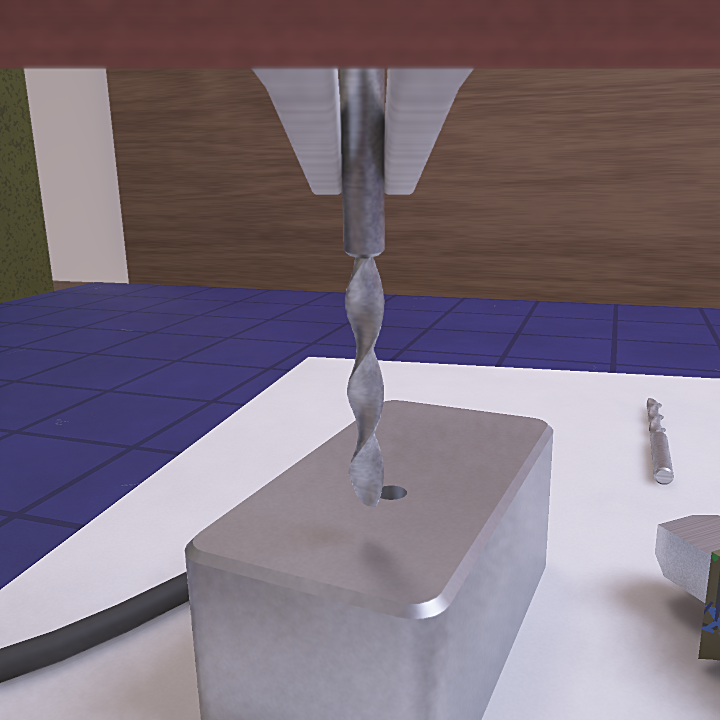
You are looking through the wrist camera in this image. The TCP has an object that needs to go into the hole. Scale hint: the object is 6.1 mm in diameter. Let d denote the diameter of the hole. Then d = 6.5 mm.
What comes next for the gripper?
Swing the object's rear end 9 deg to the far side, pivoting on its bottom. Shift the object 4.6 mm right and 18.5 mm to the far side. Then slide it straight in.
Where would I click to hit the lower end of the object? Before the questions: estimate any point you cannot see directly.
[366, 497]
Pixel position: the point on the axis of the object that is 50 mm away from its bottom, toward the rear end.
[363, 209]
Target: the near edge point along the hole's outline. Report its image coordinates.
[391, 499]
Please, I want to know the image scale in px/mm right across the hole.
5.0
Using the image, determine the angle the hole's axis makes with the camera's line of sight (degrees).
64 deg
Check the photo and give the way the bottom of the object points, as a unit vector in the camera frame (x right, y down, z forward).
[0.01, 0.91, 0.41]
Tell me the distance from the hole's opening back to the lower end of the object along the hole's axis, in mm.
8.0 mm
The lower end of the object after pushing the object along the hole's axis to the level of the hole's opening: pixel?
[367, 539]
